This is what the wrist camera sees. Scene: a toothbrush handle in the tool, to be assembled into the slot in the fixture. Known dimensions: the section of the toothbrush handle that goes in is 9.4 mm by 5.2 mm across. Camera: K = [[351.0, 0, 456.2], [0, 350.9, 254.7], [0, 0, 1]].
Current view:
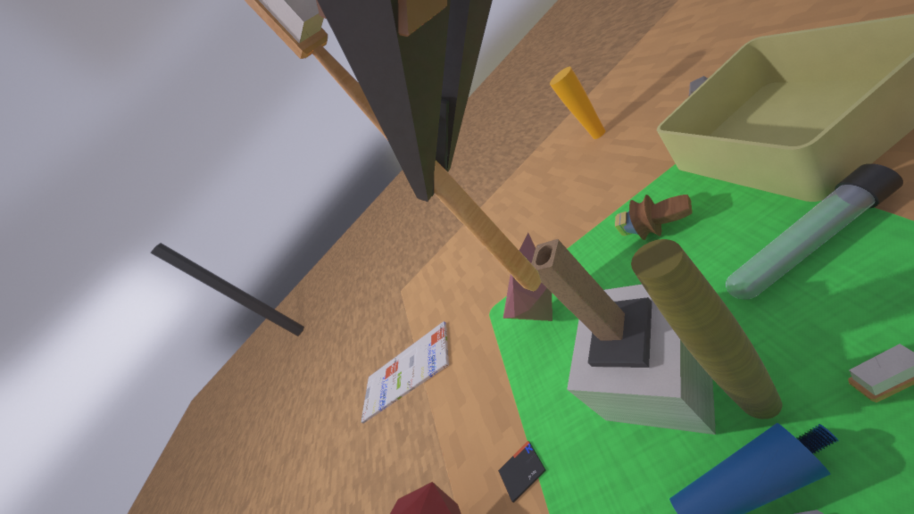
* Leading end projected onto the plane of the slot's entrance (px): (557, 305)
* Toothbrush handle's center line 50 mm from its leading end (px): (452, 195)
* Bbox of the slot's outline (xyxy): [535, 245, 552, 265]
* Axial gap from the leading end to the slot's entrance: 15 mm
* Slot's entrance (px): (543, 255)

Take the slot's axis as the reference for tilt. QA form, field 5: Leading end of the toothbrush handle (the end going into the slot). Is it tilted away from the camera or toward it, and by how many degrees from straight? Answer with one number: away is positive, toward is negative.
-9°

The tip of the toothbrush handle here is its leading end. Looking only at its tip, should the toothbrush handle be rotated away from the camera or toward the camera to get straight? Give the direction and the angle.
Away from the camera, 9°
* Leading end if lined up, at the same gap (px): (526, 236)
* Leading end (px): (536, 285)
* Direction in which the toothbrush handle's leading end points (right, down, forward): [0.67, 0.68, 0.30]

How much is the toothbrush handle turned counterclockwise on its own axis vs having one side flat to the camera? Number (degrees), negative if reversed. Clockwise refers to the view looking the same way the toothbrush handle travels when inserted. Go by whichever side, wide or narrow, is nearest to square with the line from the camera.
34

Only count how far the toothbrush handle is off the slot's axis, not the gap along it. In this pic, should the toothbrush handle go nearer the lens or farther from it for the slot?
Farther

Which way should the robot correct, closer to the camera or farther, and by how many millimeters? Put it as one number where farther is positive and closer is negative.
+33 mm

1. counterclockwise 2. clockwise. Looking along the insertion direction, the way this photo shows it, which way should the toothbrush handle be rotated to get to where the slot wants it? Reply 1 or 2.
1

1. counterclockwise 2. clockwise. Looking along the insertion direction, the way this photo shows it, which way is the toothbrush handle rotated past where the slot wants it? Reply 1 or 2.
2

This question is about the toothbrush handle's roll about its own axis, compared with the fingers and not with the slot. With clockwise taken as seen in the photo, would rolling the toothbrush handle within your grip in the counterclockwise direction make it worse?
No

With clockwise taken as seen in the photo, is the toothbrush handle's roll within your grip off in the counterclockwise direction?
No
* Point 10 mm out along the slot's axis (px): (532, 242)
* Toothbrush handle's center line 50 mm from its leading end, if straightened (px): (452, 204)
